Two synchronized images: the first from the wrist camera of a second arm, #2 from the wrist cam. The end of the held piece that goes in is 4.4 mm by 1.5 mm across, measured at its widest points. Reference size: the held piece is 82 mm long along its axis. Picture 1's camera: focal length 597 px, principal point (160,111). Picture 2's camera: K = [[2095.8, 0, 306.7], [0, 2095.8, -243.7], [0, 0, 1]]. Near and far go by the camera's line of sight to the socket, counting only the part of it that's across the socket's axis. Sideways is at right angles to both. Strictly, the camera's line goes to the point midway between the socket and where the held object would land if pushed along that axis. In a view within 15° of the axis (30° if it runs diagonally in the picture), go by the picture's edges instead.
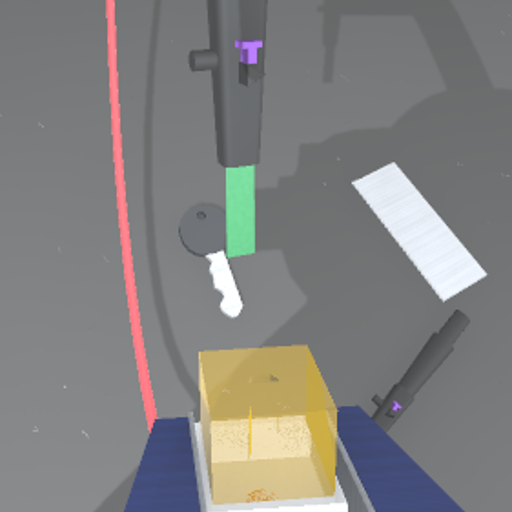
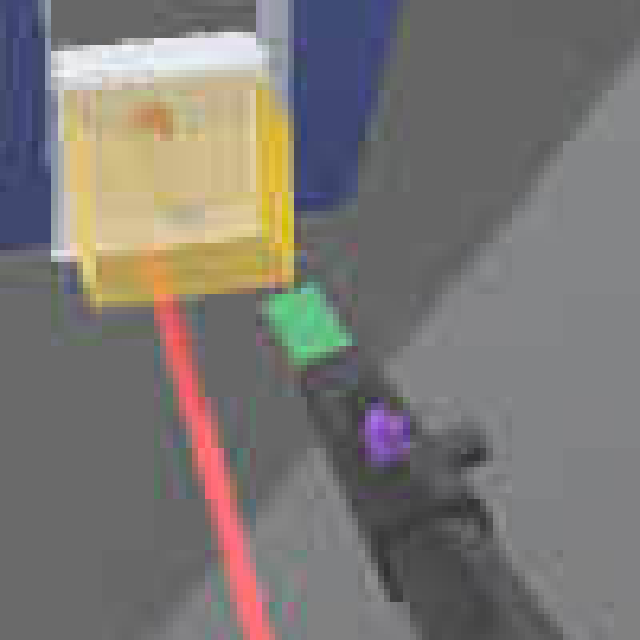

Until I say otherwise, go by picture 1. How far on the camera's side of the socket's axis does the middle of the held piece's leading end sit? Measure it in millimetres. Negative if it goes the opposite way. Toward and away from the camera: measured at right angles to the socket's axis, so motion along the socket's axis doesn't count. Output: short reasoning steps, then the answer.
Picture 1: tip at (239,253), socket at (262,378)
Picture 2: tip at (289,300), socket at (193,214)
Let g be the gap along the axis, d the offset away from picture 1's camera, and s the offset to the right in picture 1
s ≈ -3.5 mm
In picture 1 it looks 16.8 mm out along the axis: 0.8 g + 0.6 d + 0.01 s = 16.8
In picture 2 it looks 3.6 mm across the axis (right is positive): -0.57 d - 0.82 s = 3.6
Solving: g = 22.0 mm, d = -1.3 mm
Final answer: 1.3
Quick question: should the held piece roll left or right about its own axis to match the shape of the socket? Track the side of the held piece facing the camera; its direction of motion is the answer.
left
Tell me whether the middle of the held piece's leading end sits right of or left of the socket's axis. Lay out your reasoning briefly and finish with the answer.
Tip at (239,253), socket at (262,378)
Gap along the axis ≈ 22.0 mm
Pushed straight in, it lands at (240,382)
Its miss has a component of 22.5 px left
Scale that way ≈ 6.44 px/mm
Offset = 22.5 / 6.44 = 3.5 mm
Final answer: left
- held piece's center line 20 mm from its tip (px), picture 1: (238,122)
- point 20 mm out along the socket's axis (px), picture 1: (262,262)
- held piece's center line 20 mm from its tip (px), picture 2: (355,412)
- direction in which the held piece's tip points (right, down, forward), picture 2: [-0.24, -0.15, 0.96]
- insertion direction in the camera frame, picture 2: [-0.24, -0.15, 0.96]
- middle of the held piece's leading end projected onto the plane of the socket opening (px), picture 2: (232,203)
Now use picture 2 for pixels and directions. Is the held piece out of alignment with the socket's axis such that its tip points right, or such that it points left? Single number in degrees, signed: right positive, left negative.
0
